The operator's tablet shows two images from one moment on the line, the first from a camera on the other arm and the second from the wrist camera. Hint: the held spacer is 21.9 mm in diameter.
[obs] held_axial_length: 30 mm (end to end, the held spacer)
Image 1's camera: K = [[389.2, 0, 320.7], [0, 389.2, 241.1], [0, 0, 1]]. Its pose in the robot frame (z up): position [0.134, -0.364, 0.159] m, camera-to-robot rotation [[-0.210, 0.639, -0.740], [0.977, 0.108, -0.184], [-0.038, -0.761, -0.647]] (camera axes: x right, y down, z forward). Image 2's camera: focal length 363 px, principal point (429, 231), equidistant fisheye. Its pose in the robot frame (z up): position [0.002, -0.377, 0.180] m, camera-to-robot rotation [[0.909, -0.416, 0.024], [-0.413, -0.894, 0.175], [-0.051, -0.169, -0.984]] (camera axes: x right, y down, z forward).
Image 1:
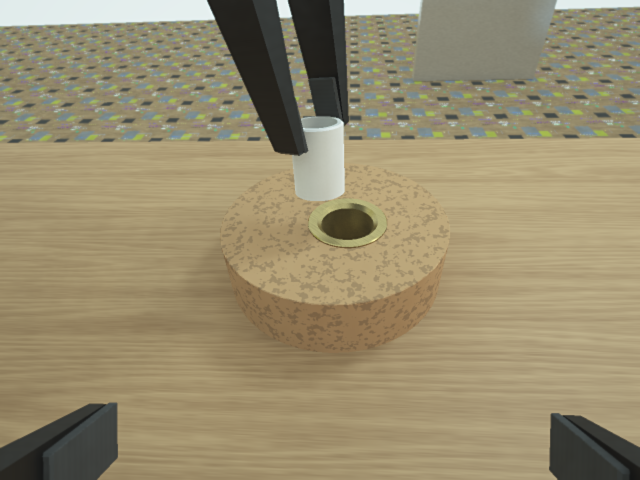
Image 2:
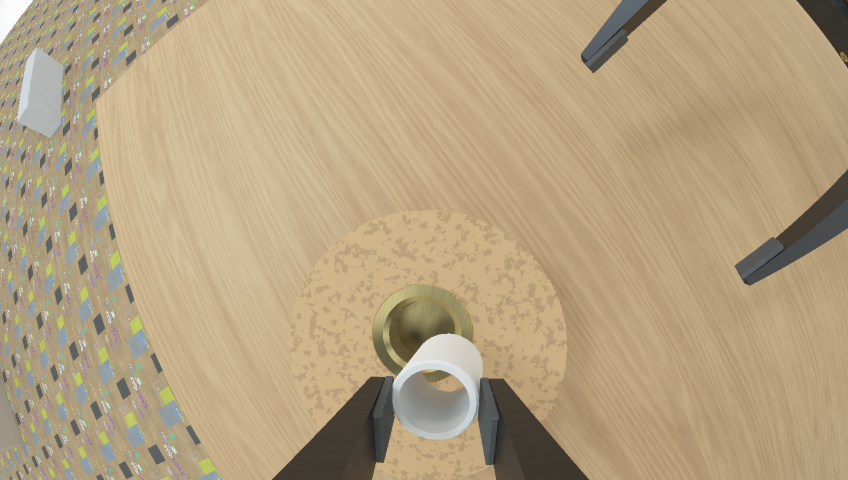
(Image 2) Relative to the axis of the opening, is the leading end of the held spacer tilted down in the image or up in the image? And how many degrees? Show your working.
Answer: Leading end at (448, 366)
20 mm back along its center line: (439, 388)
If it were straight, that would be at (448, 381)
The difference has a component of 7.4 px down in the image
At about 3.55 px/mm, that's 7.4 / 3.55 = 2.1 mm
Its back end leans asin(2.1 / 20) = 6° that way, so its leading end points up in the image
So: 6 degrees up
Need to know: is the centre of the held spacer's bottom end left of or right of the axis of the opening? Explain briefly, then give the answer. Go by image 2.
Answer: Leading end at (448, 366), opening at (422, 334)
Gap along the axis ≈ 19.2 mm
Pushed straight in, it lands at (448, 356)
Its miss has a component of 26.3 px right
Scale that way ≈ 2.7 px/mm
Offset = 26.3 / 2.7 = 9.7 mm
So: Right
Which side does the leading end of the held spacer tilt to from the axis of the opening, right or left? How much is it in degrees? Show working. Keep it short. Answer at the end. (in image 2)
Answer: Leading end at (448, 366)
20 mm back along its center line: (439, 388)
If it were straight, that would be at (448, 381)
The difference has a component of 9.0 px left
At about 3.78 px/mm, that's 9.0 / 3.78 = 2.4 mm
Its back end leans asin(2.4 / 20) = 7° that way, so its leading end points right
So: 7 degrees right
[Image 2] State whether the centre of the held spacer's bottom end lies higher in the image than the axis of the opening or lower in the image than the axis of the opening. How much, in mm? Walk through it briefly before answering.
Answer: Leading end at (448, 366), opening at (422, 334)
Gap along the axis ≈ 19.2 mm
Pushed straight in, it lands at (448, 356)
Its miss has a component of 21.5 px down in the image
Scale that way ≈ 2.63 px/mm
Offset = 21.5 / 2.63 = 8.2 mm
So: 8.2 mm lower
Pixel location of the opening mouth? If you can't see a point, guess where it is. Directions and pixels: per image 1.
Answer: (347, 220)
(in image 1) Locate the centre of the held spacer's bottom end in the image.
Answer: (320, 190)
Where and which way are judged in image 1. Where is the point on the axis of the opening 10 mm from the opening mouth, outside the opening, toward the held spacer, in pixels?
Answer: (347, 203)
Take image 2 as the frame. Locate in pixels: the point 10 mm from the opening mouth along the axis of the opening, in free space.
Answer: (419, 337)
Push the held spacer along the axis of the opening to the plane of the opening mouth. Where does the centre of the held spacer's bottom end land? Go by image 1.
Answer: (321, 224)
